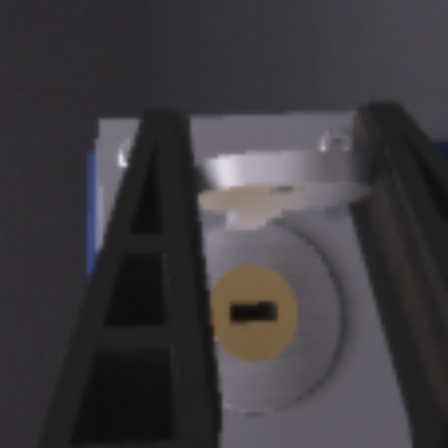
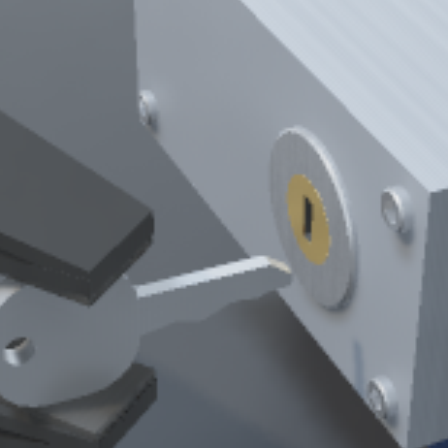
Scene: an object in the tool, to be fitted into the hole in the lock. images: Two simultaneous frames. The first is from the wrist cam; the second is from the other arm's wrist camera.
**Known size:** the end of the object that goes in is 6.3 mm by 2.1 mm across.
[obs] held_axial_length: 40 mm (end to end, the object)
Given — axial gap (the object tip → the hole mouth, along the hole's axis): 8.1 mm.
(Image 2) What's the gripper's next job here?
Tilt the object's tail end 2 deg toward the bottom of the picture, pivoting on its tip. Shift the object 6.1 mm toward the top of the picture and 8.5 mm further from the camera. Then guide it straight in.
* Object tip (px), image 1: (249, 221)
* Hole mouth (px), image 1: (253, 312)
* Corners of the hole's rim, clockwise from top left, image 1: (228, 303), (276, 301), (277, 320), (230, 322)
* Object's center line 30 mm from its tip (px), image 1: (279, 183)
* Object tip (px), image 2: (288, 274)
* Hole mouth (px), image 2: (308, 219)
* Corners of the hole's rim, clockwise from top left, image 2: (304, 194), (312, 203), (311, 244), (303, 234)
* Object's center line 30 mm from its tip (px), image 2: (62, 331)
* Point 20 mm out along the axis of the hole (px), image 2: (168, 259)
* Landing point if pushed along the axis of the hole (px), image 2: (345, 257)
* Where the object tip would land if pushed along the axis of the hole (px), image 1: (242, 231)
